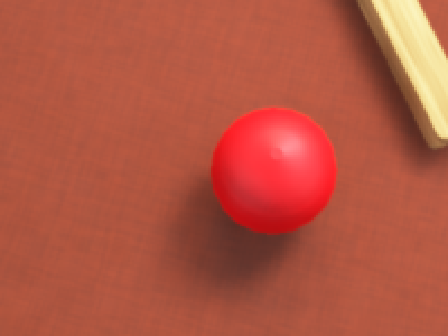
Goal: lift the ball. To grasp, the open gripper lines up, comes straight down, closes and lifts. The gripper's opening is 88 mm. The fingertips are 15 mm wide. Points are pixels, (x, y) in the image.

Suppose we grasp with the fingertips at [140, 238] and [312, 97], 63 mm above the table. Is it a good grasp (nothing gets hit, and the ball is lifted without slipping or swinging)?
No.
